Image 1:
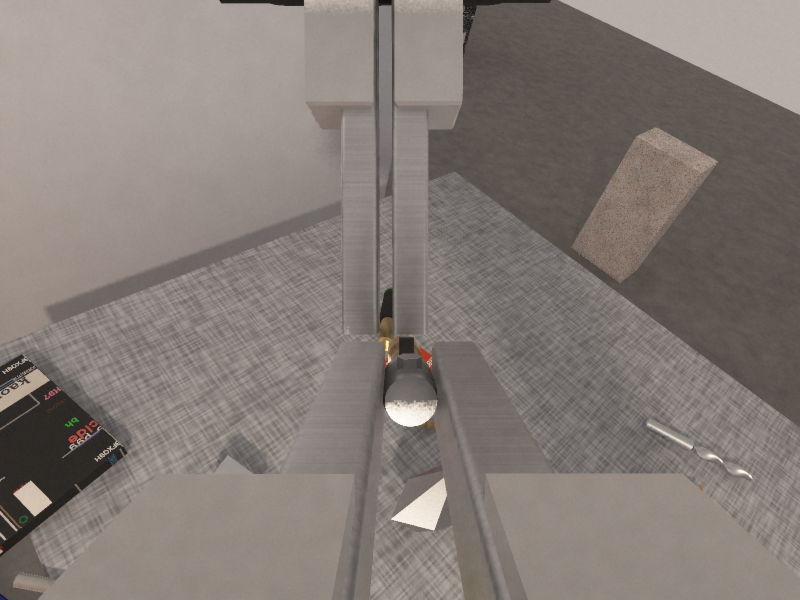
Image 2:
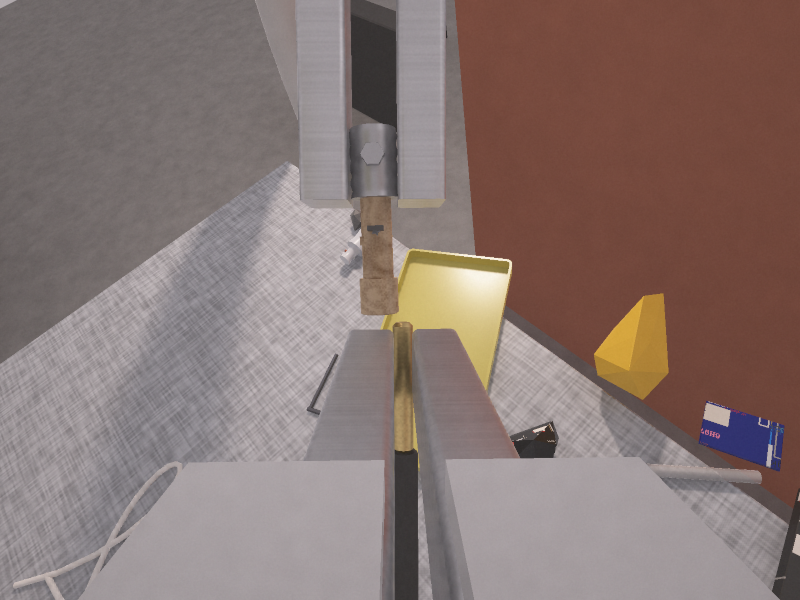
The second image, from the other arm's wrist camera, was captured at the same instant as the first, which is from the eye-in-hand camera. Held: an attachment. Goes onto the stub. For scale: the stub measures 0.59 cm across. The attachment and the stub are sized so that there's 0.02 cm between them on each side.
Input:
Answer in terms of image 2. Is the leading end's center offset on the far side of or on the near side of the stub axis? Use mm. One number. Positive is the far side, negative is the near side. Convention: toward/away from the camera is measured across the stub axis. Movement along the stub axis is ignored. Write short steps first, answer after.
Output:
Image 2: leading end at [379, 313], stub at [402, 322]
Image 1: leading end at [403, 350], stub at [385, 345]
Let g be the gap along the axis, d the offset away from image 2's camera, and s the offset to the right in image 2
s ≈ -6.4 mm
In image 2 it looks 2.7 mm out along the axis: 0.99 g + 0.12 d = 2.7
In image 1 it looks 0.8 mm out along the axis: 0.26 g + 0.96 d + 0.13 s = 0.8
Solving: g = 2.6 mm, d = 1.0 mm
=> 1.0

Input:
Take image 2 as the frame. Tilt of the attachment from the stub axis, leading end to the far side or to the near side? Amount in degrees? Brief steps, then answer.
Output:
Leading end at [379, 313]
50 mm back along its center line: [372, 132]
If it were straight, that would be at [378, 133]
The difference has a component of 1.3 px to the near side
At about 0.98 px/mm, that's 1.3 / 0.98 = 1.3 mm
Its rear end leans asin(1.3 / 50) = 1° that way, so its leading end points to the far side
=> far side, 1 degree

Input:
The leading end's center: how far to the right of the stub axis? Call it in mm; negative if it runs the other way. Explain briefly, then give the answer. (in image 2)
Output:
Leading end at [379, 313], stub at [402, 322]
Gap along the axis ≈ 2.6 mm
Pushed straight on, it lands at [380, 322]
Its miss has a component of 22.5 px left
Scale that way ≈ 3.52 px/mm
Offset = 22.5 / 3.52 = 6.4 mm
=> -6.4

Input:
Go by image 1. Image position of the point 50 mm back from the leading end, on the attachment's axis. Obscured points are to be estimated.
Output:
[410, 400]

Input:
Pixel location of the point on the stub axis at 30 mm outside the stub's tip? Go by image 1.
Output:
[381, 372]

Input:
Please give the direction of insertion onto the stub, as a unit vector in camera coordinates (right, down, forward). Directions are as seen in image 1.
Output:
[0.00, -0.16, 0.99]

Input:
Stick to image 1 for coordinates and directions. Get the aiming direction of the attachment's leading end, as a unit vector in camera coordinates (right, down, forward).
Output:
[-0.03, -0.14, 0.99]

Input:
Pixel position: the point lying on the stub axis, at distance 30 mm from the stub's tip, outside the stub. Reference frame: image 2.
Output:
[401, 215]

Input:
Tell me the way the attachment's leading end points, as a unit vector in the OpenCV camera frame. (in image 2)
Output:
[0.04, 0.99, 0.10]

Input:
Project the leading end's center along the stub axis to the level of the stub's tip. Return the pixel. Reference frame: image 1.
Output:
[403, 348]
